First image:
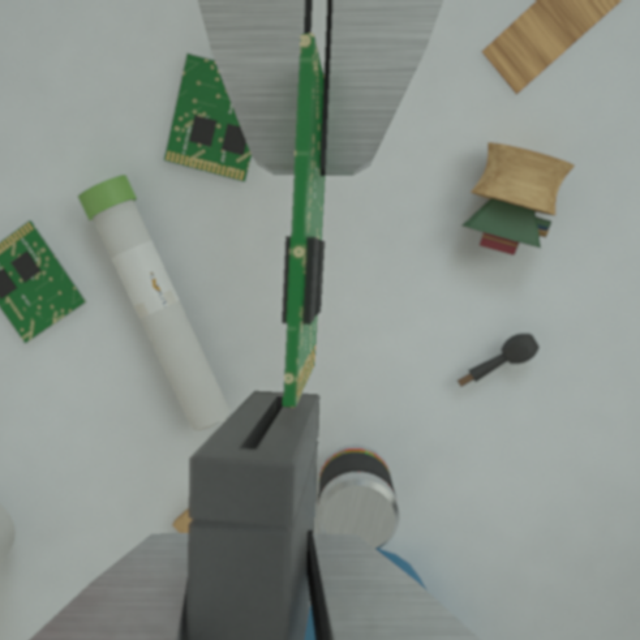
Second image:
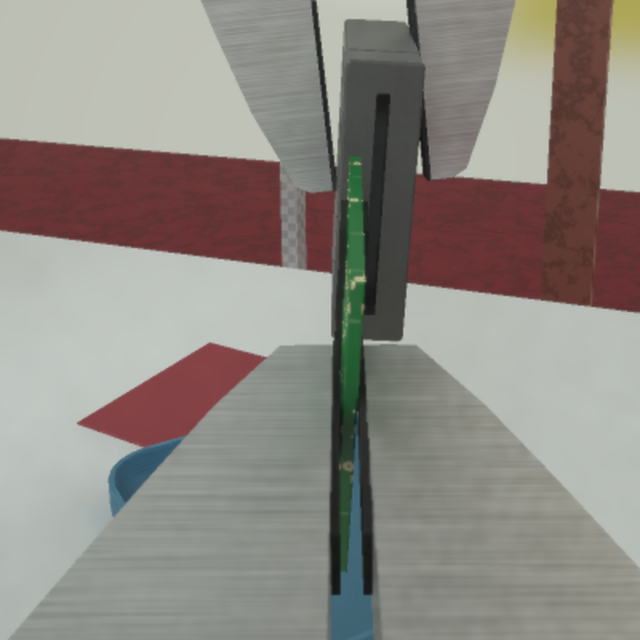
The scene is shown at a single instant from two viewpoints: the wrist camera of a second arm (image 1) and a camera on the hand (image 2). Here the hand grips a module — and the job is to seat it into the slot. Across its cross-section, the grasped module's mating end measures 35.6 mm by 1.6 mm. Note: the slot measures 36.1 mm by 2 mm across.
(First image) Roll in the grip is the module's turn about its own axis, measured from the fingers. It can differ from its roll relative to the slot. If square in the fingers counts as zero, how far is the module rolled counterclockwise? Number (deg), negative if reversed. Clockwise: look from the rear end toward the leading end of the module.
-3.2
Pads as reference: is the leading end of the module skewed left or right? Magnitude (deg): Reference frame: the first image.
Left, 0.7°
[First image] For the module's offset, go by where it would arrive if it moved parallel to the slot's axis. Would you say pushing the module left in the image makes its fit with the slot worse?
No
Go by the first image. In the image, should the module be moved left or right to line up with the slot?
Left
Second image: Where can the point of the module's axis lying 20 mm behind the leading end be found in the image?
(348, 332)
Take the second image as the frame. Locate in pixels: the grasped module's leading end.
(348, 268)
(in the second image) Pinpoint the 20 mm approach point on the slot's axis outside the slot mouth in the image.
(381, 265)
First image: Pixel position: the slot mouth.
(268, 418)
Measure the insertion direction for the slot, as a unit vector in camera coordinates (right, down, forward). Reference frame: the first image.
[-0.03, 0.99, 0.16]
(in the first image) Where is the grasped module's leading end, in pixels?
(301, 383)
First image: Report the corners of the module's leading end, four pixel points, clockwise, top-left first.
(305, 365), (315, 366), (295, 408), (282, 407)
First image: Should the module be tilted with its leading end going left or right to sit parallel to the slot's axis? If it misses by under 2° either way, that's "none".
none
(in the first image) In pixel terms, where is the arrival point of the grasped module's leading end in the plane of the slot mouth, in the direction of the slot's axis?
(300, 408)
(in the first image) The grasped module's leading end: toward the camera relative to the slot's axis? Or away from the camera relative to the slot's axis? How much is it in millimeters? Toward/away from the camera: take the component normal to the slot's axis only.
Away, 8.0 mm
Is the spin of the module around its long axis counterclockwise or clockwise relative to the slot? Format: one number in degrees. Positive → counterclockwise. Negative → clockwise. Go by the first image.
0.1
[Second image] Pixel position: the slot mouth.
(375, 209)
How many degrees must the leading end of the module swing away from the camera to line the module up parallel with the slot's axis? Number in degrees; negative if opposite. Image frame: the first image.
-1.2
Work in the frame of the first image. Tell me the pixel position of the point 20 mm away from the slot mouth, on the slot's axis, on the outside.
(273, 270)
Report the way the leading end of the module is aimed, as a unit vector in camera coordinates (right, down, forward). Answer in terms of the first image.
[-0.04, 0.98, 0.19]
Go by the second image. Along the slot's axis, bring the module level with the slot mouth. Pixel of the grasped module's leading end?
(348, 258)
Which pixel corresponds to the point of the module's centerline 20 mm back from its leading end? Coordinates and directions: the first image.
(308, 244)
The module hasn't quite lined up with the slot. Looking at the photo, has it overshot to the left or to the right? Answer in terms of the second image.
It has overshot to the left.
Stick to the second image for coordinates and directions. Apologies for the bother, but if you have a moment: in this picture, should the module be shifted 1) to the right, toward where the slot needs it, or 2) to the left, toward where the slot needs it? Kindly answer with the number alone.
1
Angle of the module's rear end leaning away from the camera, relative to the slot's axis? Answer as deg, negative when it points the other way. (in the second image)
-1.2
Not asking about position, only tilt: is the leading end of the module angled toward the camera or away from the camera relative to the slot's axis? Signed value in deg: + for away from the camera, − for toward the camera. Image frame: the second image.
1.2
